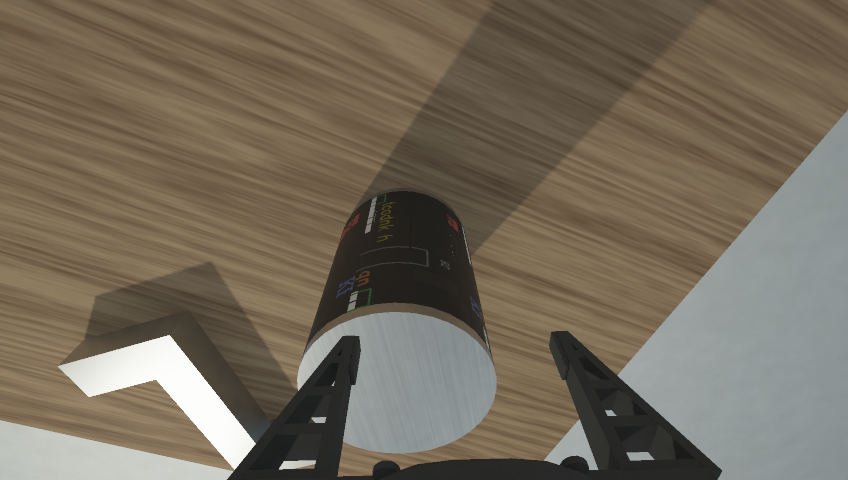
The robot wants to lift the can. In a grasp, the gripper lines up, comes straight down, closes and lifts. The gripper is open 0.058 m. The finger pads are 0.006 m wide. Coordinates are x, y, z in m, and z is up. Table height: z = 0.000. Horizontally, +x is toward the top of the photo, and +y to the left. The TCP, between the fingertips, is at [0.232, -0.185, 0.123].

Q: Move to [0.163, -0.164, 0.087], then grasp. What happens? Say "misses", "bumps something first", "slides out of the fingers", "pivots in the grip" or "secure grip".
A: slides out of the fingers
